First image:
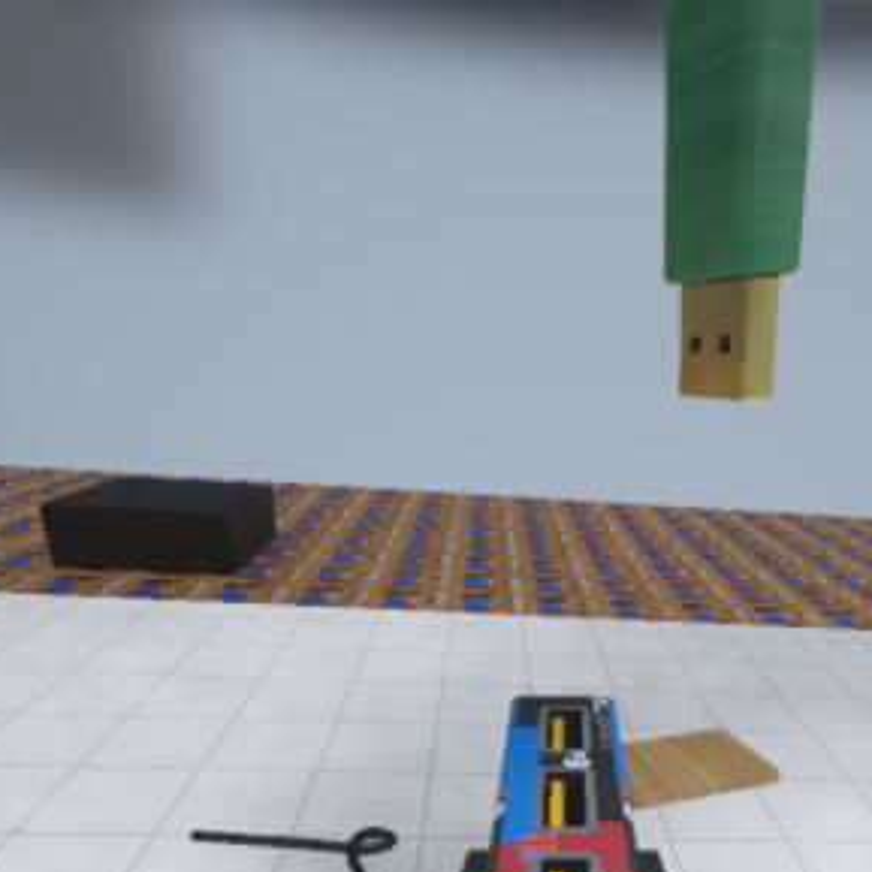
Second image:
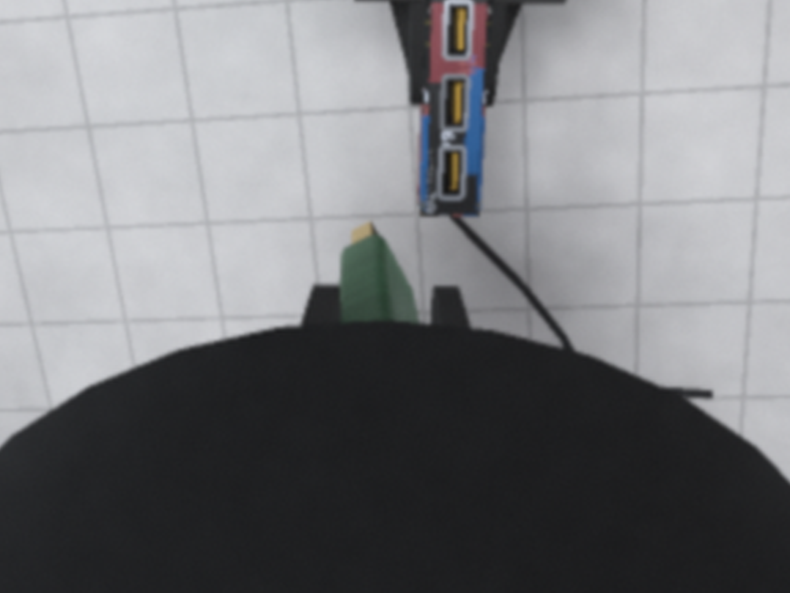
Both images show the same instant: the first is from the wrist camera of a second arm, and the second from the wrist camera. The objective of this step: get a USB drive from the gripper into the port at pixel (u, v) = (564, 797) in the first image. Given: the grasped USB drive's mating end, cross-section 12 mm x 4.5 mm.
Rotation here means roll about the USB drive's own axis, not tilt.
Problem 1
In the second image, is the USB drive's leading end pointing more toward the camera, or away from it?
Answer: away
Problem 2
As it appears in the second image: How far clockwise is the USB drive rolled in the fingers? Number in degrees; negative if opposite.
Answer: -28
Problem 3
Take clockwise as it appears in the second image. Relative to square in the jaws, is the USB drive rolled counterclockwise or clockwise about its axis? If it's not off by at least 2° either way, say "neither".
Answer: counterclockwise
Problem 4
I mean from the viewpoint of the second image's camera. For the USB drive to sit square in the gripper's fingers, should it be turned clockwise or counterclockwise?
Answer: clockwise
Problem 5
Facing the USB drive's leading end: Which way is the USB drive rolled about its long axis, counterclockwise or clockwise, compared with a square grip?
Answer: clockwise
